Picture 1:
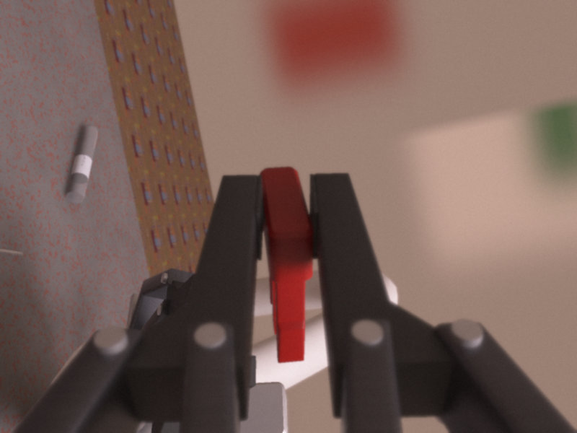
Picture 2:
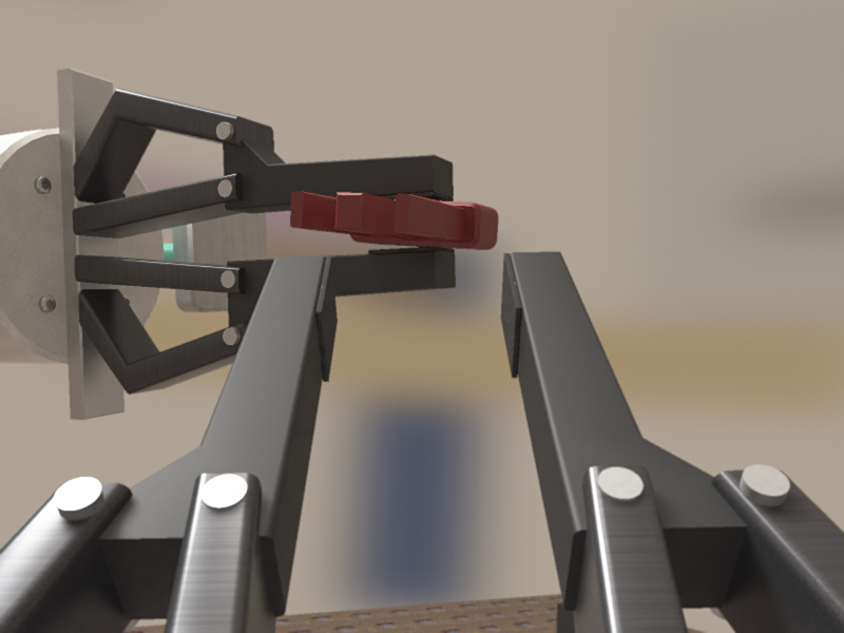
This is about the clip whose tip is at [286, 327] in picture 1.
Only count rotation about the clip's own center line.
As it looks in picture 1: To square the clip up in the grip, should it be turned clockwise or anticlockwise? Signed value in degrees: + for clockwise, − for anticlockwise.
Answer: 6
